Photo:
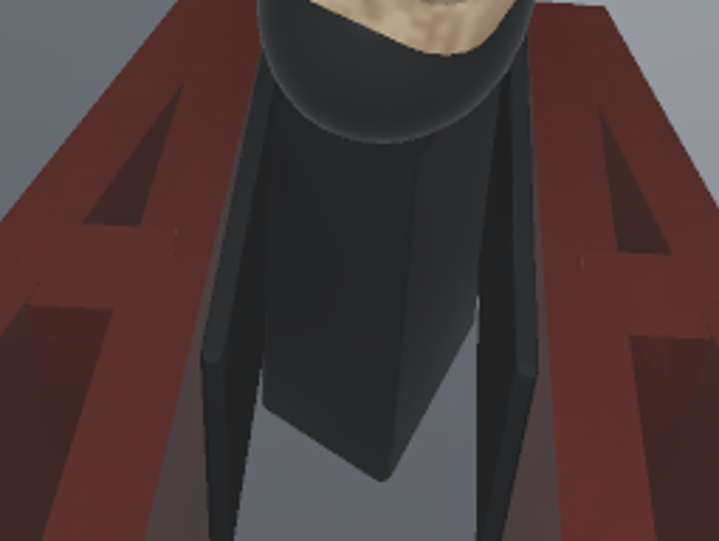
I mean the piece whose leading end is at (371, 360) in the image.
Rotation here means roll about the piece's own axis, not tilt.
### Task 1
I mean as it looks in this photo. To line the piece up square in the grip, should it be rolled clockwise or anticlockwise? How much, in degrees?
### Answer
28° anticlockwise
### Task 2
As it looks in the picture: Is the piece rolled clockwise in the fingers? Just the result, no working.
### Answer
Yes
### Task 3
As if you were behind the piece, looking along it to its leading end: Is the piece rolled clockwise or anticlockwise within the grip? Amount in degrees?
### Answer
28° clockwise
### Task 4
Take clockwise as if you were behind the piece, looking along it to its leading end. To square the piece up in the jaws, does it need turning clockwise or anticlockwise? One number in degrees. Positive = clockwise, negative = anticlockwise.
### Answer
-28
